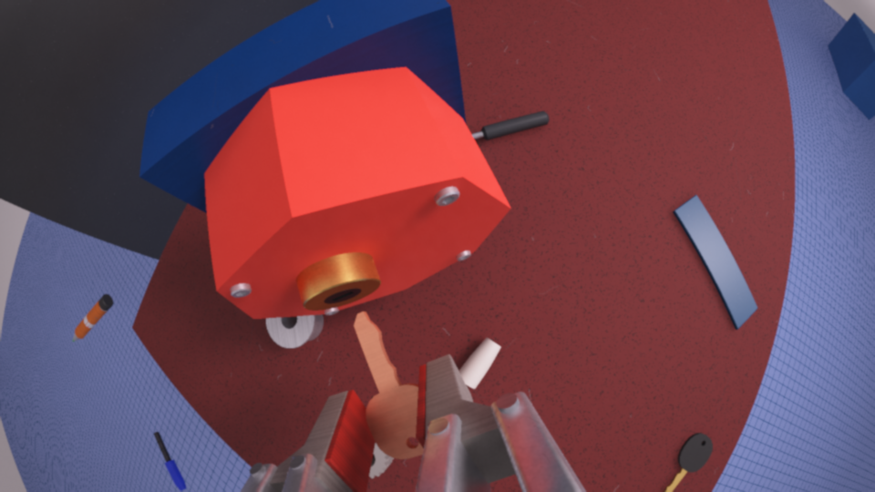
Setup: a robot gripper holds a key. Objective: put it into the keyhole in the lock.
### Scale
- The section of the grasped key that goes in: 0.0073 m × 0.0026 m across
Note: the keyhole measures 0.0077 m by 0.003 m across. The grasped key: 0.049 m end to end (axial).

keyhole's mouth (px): (342, 296)
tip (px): (361, 313)
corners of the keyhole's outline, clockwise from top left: (331, 299), (351, 291), (354, 292), (334, 300)
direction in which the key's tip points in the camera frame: [-0.38, -0.87, 0.30]
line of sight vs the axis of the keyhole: 75°
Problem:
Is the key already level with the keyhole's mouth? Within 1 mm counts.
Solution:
no
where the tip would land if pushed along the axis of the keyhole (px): (354, 291)
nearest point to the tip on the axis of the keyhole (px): (349, 317)
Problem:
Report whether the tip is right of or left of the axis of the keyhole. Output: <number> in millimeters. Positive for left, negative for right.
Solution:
-4.2
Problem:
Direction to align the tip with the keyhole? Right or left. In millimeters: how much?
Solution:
left, 4.2 mm
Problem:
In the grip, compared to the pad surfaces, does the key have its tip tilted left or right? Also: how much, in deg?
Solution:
left, 1°
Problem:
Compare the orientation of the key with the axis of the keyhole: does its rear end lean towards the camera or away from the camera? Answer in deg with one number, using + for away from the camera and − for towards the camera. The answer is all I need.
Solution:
-1
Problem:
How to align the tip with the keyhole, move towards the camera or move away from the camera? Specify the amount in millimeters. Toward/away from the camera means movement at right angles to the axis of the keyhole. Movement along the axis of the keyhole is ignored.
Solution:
away, 1.4 mm
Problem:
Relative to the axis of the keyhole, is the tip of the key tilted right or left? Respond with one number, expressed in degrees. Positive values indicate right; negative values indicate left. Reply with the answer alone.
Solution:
-1
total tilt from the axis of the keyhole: 1°
